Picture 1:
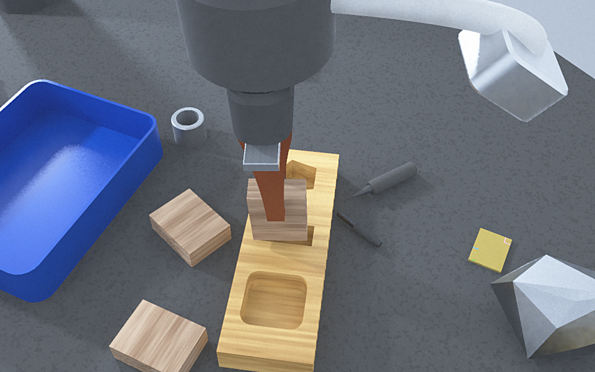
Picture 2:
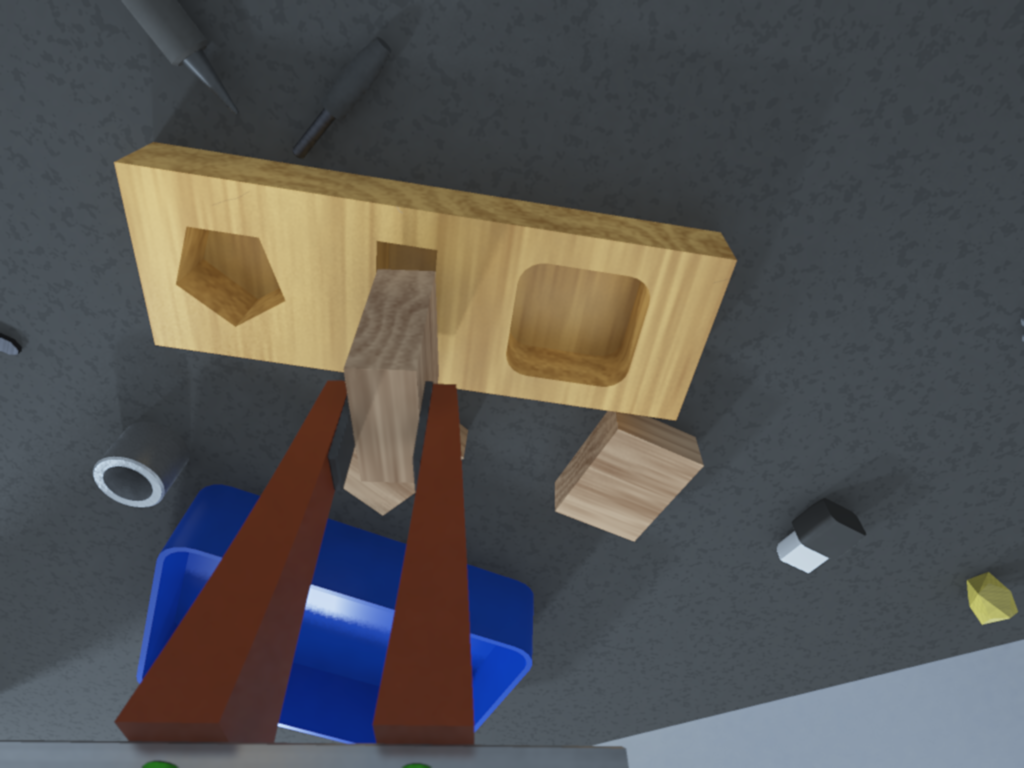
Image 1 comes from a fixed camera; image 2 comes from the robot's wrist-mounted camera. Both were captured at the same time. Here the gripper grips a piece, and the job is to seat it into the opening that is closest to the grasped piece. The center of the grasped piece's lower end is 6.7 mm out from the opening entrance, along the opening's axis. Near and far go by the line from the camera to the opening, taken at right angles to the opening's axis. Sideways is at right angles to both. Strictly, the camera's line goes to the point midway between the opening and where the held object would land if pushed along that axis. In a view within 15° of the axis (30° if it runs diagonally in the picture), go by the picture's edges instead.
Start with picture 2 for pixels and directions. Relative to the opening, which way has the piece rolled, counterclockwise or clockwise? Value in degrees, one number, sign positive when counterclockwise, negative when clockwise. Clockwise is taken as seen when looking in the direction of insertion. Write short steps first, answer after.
Across its leading end, its midline runs from (383, 324) to (437, 325)
Matched to the opening, that would run from (382, 321) to (437, 328)
So it's rolled about 6° counterclockwise
Final answer: 6

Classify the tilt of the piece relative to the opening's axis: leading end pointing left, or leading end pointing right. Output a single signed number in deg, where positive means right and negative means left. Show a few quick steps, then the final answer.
Leading end at (410, 324)
30 mm back along its center line: (396, 385)
If it were straight, that would be at (389, 380)
The difference has a component of 8.0 px right
At about 3.8 px/mm, that's 8.0 / 3.8 = 2.1 mm
Its rear end leans asin(2.1 / 30) = 4° that way, so its leading end points left
Final answer: -4

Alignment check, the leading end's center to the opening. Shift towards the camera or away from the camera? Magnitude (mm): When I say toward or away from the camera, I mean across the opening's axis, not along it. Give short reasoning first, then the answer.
Picture 2: leading end at (410, 324), opening at (404, 303)
Picture 1: leading end at (280, 230), opening at (286, 233)
Let g be the gap along the axis, d the offset away from picture 2's camera, and s the offset to the right in picture 2
s ≈ 4.0 mm
In picture 2 it looks 5.4 mm out along the axis: 0.5 g + 0.86 d - 0.02 s = 5.4
In picture 1 it looks -3.8 mm across the axis (right is positive): -0.92 d - 0.4 s = -3.8
Solving: g = 6.8 mm, d = 2.4 mm
Final answer: 2.4 mm towards

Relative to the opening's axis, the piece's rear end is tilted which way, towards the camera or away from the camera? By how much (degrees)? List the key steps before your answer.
If it were straight, the piece would be seen about 32° from end-on
It's seen about 33° from end-on
Its rear end leans 33 - 32 = 1° away from the camera, so its leading end points towards the camera
Final answer: 1 deg away
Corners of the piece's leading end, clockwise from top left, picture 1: (255, 220), (307, 220), (306, 240), (253, 240)
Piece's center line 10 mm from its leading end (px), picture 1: (279, 222)
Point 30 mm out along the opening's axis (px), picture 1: (286, 206)
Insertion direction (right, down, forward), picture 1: [-0.01, 0.65, 0.76]
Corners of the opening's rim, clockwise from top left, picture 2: (376, 240), (437, 250), (429, 358), (374, 350)
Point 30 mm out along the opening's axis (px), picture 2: (383, 354)
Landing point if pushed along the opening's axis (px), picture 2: (414, 314)
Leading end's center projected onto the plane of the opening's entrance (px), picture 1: (280, 236)

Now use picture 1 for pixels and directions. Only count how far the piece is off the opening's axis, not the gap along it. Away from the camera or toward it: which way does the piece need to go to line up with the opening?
away

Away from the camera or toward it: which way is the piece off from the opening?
toward

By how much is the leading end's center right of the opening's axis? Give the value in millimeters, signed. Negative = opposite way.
-3.9

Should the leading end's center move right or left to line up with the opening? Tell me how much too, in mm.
3.9 mm right

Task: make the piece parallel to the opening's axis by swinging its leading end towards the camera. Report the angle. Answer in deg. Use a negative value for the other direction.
3
